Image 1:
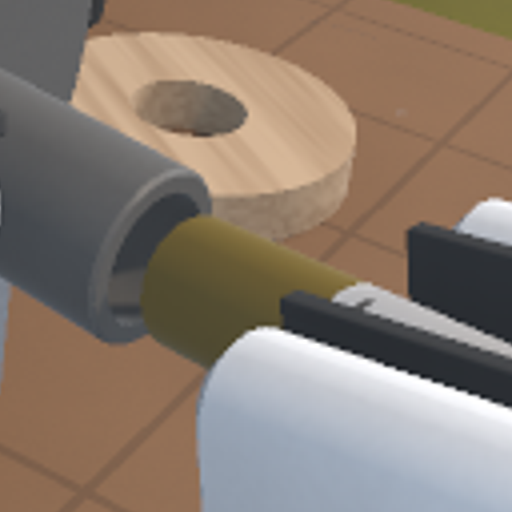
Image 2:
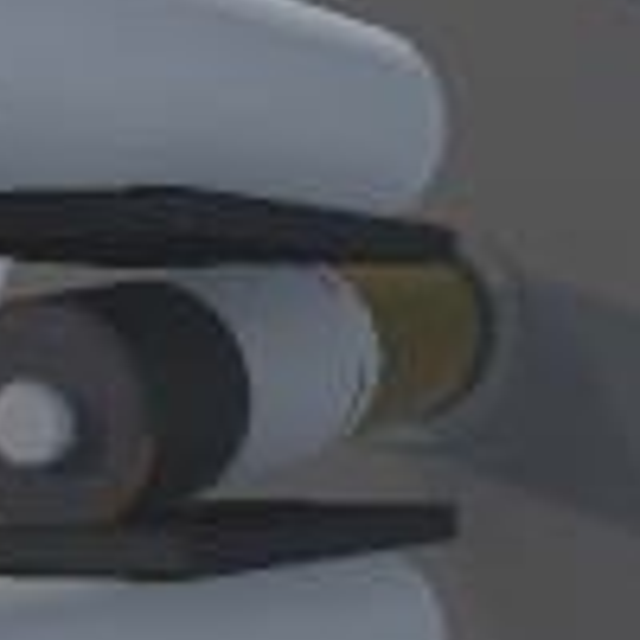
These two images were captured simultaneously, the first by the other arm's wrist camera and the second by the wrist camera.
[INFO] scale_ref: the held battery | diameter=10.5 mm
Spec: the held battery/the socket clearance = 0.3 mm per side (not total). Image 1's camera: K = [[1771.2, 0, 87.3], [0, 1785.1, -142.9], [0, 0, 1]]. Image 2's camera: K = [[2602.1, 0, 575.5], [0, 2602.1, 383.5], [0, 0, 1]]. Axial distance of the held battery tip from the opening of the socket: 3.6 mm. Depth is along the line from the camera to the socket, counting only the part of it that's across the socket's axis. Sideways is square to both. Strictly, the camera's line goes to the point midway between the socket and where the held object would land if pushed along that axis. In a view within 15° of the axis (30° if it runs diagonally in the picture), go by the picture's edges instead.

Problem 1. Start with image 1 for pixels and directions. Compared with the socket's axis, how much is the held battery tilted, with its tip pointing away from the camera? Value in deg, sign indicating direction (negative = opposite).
+15
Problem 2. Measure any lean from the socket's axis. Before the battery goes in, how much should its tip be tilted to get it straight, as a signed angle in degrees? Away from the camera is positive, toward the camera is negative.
-15°
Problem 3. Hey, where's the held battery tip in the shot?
(189, 280)
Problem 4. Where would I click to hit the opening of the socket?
(155, 259)
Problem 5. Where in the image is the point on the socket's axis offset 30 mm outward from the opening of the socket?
(490, 452)
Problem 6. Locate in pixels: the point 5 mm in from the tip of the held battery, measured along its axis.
(234, 302)
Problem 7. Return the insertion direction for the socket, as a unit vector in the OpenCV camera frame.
[-0.74, -0.30, 0.61]
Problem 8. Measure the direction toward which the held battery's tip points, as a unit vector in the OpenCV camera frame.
[-0.62, -0.14, 0.77]
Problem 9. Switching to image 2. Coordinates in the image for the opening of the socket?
(404, 328)
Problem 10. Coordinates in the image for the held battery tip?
(395, 326)
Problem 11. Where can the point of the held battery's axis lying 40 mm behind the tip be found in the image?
(81, 410)
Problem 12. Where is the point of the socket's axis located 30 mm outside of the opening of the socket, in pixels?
(313, 280)
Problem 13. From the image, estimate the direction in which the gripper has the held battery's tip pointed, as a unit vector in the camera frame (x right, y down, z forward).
[0.28, -0.11, 0.95]
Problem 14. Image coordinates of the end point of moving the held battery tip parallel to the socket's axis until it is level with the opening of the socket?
(404, 331)
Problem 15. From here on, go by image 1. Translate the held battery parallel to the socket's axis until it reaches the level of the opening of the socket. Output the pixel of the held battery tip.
(153, 260)
